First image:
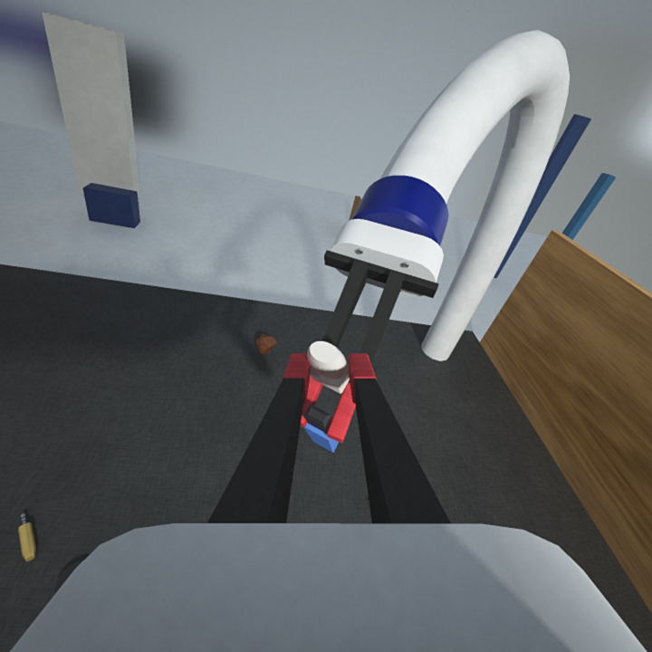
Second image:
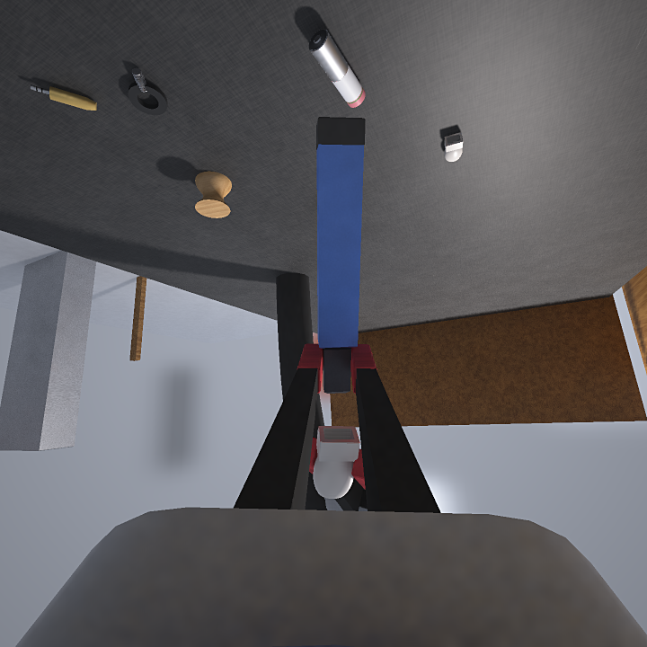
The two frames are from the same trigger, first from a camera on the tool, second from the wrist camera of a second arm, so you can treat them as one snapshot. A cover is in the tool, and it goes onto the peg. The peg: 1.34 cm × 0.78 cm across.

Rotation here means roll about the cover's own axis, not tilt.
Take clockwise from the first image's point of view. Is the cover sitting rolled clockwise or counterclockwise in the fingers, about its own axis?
Clockwise

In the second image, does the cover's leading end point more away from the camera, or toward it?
Toward

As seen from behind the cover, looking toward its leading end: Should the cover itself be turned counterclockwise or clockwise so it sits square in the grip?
Counterclockwise

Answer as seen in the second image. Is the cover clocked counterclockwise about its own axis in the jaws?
Yes
